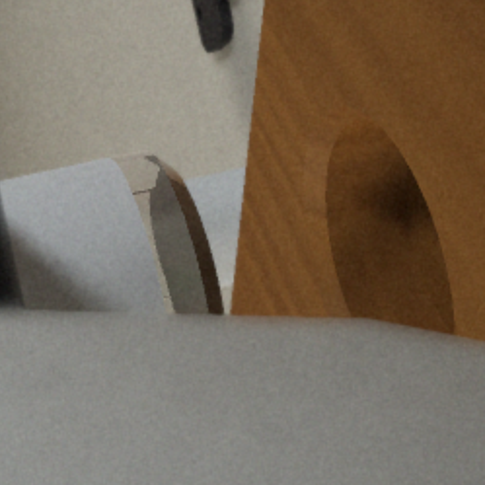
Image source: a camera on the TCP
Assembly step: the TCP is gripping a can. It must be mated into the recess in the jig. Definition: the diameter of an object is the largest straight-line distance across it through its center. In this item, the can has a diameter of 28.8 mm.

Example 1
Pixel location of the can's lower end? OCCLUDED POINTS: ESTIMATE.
(188, 276)
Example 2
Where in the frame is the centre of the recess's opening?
(367, 264)
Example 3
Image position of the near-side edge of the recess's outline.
(432, 252)
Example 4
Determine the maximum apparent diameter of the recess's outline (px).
289
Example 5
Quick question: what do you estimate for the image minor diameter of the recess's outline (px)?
113
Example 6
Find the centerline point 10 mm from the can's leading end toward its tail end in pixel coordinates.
(98, 295)
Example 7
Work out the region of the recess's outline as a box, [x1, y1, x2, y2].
[309, 124, 443, 404]
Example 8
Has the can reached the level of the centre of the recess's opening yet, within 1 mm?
no
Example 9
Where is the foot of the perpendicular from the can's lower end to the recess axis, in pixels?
(191, 303)
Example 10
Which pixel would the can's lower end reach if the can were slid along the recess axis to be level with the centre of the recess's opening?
(366, 237)
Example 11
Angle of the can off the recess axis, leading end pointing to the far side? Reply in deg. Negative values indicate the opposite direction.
1
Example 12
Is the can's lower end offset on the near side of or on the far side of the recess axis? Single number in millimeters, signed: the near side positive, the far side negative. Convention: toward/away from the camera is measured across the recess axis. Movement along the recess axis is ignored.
1
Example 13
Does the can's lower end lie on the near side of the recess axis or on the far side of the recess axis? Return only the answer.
near side
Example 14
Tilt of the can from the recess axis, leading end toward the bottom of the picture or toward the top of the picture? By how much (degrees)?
0°
